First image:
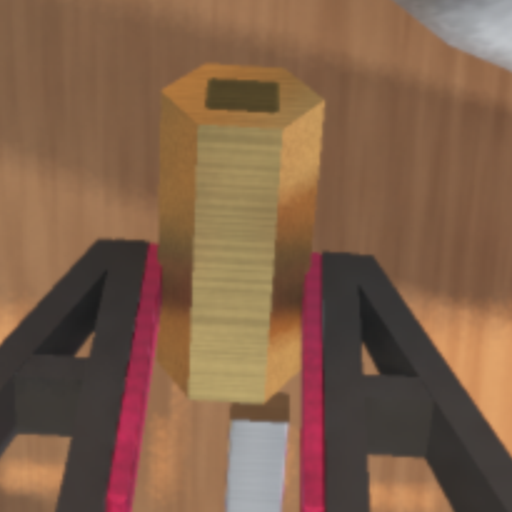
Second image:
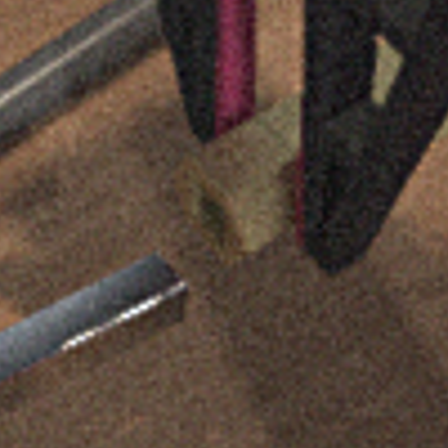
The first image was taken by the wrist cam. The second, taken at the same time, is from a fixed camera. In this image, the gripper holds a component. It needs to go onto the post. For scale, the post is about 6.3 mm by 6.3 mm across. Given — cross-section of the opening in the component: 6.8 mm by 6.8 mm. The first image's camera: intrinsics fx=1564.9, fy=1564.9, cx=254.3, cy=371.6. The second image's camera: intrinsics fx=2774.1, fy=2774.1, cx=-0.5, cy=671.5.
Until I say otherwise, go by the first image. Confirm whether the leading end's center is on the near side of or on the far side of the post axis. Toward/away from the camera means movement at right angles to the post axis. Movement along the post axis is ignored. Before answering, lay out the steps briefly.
The first image: leading end at (228, 366), post at (260, 406)
The second image: leading end at (207, 212), post at (170, 286)
Let g be the gap along the axis, d the offset away from the first image's camera, and s the offset to the right in the first image
s ≈ -3.5 mm
In the first image it looks 3.9 mm out along the axis: 0.85 g + 0.52 d + 0.01 s = 3.9
In the second image it looks 7.6 mm out along the axis: 0.91 g - 0.35 d + 0.23 s = 7.6
Solving: g = 7.5 mm, d = -4.6 mm
=> Near side
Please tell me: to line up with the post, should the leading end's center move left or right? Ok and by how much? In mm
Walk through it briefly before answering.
Leading end at (228, 366), post at (260, 406)
Gap along the axis ≈ 7.5 mm
Pushed straight on, it lands at (225, 427)
Its miss has a component of 33.4 px left
Scale that way ≈ 9.41 px/mm
Offset = 33.4 / 9.41 = 3.5 mm
=> 3.5 mm right
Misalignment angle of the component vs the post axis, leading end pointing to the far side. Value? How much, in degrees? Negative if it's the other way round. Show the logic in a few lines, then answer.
Leading end at (228, 366)
30 mm back along its center line: (242, 98)
If it were straight, that would be at (244, 87)
The difference has a component of 9.9 px to the near side
At about 3.76 px/mm, that's 9.9 / 3.76 = 2.6 mm
Its back end leans asin(2.6 / 30) = 5° that way, so its leading end points to the far side
=> 5
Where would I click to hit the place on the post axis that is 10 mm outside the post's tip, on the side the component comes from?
(265, 324)
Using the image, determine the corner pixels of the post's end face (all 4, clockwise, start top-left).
(231, 389), (289, 393), (289, 423), (229, 420)
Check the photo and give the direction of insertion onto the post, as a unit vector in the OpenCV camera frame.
[-0.06, 0.86, 0.50]
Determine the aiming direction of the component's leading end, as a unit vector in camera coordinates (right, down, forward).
[-0.05, 0.82, 0.57]
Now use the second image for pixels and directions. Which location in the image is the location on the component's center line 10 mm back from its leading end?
(277, 171)
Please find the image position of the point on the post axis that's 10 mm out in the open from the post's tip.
(240, 250)
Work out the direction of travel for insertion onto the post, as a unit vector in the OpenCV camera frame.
[-0.83, 0.46, -0.31]
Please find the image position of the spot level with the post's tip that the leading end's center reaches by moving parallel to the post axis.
(155, 238)
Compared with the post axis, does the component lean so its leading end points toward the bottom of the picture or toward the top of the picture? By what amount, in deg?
3° down
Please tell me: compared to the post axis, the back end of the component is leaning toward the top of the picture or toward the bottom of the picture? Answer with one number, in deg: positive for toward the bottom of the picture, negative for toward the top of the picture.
-3
